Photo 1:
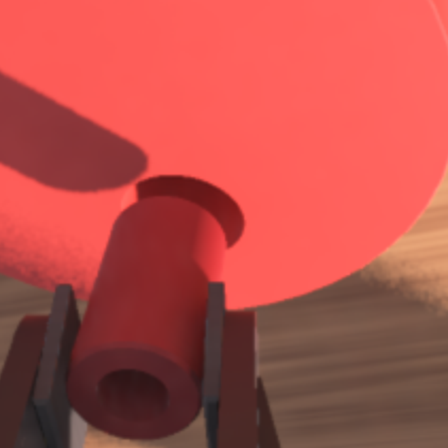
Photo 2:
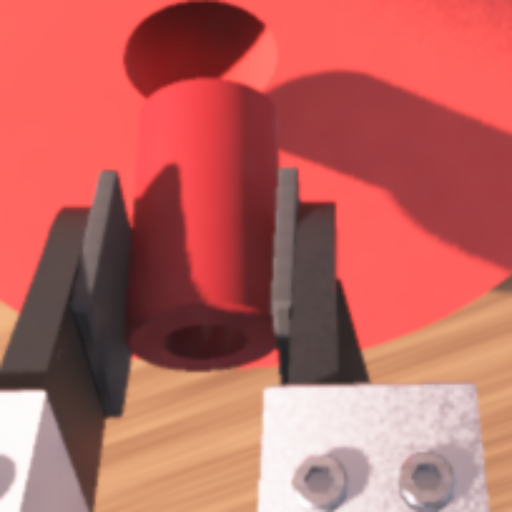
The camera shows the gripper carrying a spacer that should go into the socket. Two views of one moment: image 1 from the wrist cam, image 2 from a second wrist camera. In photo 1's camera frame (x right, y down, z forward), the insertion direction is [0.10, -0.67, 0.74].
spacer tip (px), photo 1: x=168, y=243
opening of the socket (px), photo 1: x=182, y=217
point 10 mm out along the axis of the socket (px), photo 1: x=170, y=271
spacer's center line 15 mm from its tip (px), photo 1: x=150, y=317
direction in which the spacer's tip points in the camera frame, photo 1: [0.05, -0.50, 0.86]
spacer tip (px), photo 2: x=208, y=118
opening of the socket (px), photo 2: x=201, y=59
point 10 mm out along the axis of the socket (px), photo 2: x=202, y=114
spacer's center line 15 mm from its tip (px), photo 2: x=207, y=230
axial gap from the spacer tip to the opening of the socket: 7.5 mm
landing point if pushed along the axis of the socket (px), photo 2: x=207, y=77
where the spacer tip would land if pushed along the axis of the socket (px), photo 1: x=177, y=203

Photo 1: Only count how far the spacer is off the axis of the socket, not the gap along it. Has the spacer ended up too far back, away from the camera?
No

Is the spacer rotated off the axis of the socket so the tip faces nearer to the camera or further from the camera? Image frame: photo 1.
further

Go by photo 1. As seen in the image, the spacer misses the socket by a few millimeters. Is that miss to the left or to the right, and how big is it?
To the left, 1.2 mm

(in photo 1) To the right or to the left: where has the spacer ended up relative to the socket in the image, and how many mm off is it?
To the left, 1.2 mm
